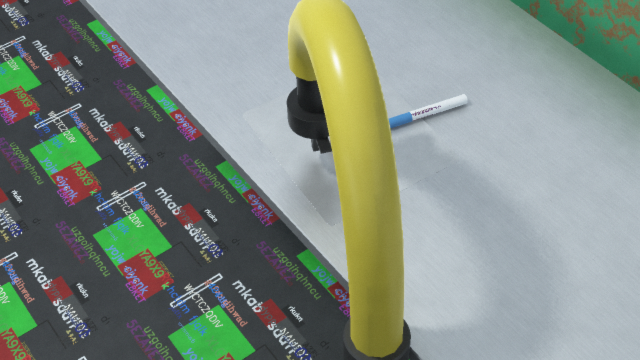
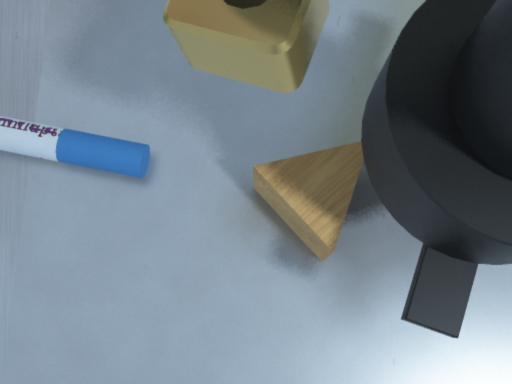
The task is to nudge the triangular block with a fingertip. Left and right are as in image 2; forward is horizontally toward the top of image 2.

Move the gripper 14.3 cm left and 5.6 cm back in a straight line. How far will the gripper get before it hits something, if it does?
About 3.4 cm
